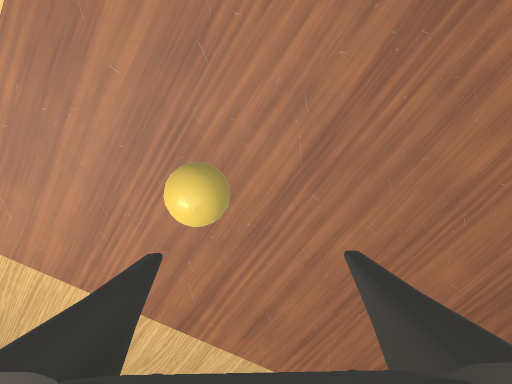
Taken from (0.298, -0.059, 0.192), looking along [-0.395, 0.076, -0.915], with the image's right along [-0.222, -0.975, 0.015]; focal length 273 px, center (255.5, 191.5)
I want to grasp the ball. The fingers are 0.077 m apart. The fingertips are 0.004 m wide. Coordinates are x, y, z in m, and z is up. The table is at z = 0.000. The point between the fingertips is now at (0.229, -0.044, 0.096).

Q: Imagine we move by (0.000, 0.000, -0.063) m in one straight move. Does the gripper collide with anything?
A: Yes

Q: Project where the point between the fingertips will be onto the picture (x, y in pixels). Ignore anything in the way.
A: (252, 194)

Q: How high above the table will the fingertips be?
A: 0.034 m

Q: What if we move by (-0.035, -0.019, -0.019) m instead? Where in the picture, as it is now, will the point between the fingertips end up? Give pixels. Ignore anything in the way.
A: (302, 279)

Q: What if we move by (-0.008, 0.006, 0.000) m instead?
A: (244, 272)

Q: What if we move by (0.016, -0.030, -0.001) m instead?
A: (318, 206)

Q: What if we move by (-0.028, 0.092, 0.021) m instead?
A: (55, 381)
